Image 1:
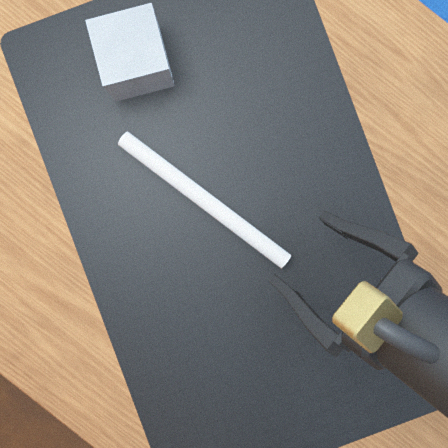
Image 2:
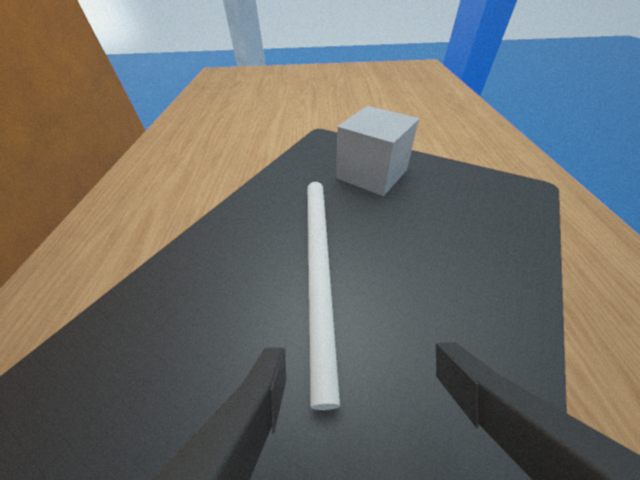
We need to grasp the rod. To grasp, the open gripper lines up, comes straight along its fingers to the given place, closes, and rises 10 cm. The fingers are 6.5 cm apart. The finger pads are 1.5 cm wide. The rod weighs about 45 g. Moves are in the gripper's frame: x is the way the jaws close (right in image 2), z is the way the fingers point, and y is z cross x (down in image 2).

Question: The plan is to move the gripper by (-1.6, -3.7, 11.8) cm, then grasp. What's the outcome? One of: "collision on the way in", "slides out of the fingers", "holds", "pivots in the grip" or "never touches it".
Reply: holds

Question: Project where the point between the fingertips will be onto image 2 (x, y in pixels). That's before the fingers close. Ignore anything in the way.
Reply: (321, 253)
